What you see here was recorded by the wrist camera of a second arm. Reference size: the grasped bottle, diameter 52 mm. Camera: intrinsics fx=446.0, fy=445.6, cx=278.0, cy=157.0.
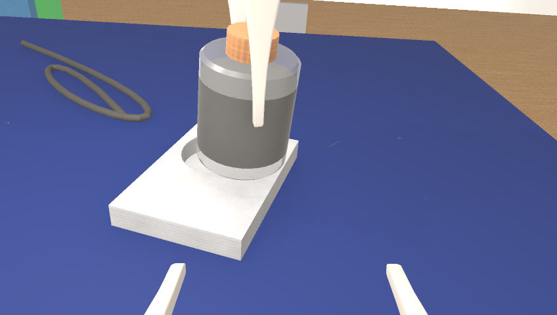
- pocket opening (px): (227, 152)
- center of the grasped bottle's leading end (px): (241, 154)
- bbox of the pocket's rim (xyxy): [181, 131, 273, 178]
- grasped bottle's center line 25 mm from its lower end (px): (244, 118)
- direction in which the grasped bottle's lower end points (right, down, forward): [-0.13, 0.81, 0.57]
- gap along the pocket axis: 13 mm
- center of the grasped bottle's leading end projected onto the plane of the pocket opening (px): (240, 173)
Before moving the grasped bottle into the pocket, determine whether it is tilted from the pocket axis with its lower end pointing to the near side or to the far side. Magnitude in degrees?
5 degrees to the far side
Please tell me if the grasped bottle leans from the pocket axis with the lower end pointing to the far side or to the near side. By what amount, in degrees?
5 degrees to the far side
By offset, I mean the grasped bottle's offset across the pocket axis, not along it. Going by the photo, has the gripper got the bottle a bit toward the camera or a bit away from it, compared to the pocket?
A bit toward the camera, 25 mm.
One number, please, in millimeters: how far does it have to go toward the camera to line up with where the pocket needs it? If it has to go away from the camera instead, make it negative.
-25 mm
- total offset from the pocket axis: 26 mm
